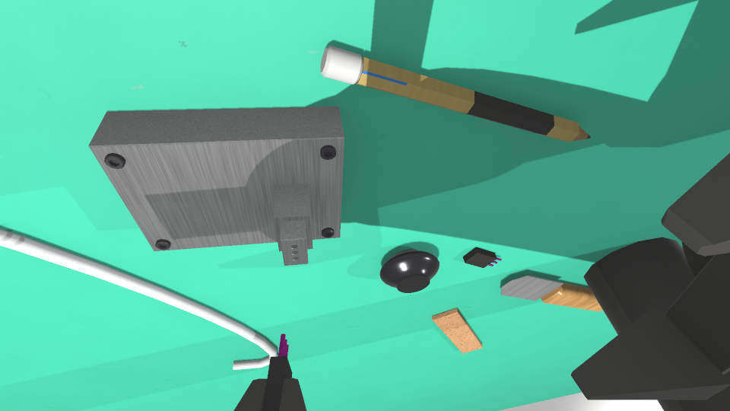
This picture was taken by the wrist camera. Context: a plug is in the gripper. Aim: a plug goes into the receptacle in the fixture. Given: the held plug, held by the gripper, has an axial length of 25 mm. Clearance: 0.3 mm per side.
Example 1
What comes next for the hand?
Swing the plug's back end 7° right and 2° away from the camera, pivoting on its tip. Roll it 3° clockwise, as seen from its back end. Move the plug 4 mm right and 3 mm toward the camera. Then push it straight in.
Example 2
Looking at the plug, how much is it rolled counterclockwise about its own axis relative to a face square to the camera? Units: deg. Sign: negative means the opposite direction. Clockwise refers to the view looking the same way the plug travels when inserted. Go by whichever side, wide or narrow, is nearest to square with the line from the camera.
11
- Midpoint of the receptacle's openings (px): (294, 253)
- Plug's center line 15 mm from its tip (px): (278, 394)
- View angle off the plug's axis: 66°
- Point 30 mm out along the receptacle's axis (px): (297, 339)
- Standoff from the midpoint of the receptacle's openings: 29 mm
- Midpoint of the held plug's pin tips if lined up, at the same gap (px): (297, 334)
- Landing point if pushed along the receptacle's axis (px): (284, 258)
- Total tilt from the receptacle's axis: 8°
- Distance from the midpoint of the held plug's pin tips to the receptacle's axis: 5 mm
